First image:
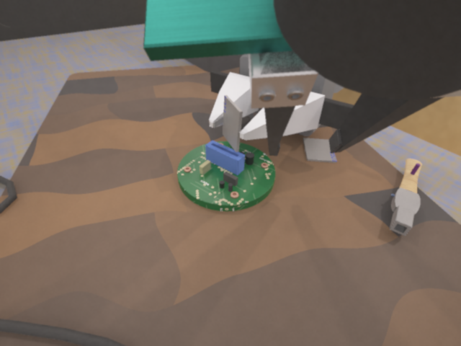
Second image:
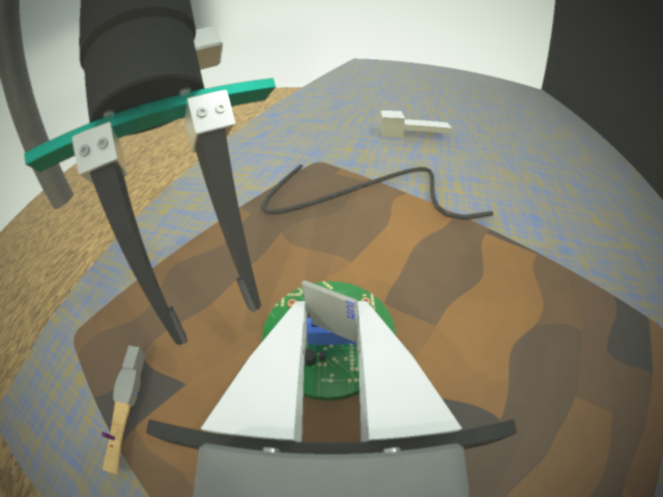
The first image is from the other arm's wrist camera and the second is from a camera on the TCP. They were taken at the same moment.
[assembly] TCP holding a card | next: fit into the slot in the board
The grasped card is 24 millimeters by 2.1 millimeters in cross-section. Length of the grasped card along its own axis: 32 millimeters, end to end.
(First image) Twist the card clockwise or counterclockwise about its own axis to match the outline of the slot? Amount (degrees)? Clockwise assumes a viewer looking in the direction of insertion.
counterclockwise, 28°
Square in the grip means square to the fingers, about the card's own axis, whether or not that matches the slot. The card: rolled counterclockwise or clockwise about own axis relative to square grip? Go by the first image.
clockwise
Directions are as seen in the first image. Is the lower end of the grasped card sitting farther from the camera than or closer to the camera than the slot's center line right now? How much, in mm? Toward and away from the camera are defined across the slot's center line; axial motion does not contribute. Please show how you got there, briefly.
The first image: lower end at (230, 142), slot at (224, 149)
The second image: lower end at (334, 331), slot at (335, 324)
Let g be the gap along the axis, d the offset away from the first image's camera, and s the offset to the right in the first image
s ≈ 4.0 mm
In the first image it looks 5.2 mm out along the axis: 0.81 g + 0.59 d - 0.01 s = 5.2
In the second image it looks -3.3 mm out along the axis: 0.52 g - 0.7 d - 0.49 s = -3.3
Solving: g = 3.3 mm, d = 4.4 mm
Final answer: farther, 4.4 mm
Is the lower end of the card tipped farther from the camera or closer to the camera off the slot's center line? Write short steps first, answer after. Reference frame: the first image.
If it were straight, the card would be seen about 56° from end-on
It's seen about 54° from end-on
Its top leans 56 - 54 = 2° closer to the camera, so its lower end points farther from the camera
Final answer: farther
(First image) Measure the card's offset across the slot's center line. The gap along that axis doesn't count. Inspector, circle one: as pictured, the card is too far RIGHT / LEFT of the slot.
Right
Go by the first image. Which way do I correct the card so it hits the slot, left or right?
left
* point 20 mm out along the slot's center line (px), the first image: (224, 125)
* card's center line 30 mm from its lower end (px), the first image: (232, 105)
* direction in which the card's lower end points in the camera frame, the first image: [-0.06, 0.73, 0.68]
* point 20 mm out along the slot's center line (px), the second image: (334, 301)
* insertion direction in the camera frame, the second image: [0.04, 0.71, 0.71]
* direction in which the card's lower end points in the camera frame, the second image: [0.08, 0.71, 0.70]
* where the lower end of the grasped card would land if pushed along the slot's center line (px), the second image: (334, 334)
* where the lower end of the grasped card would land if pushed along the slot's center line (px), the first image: (230, 146)
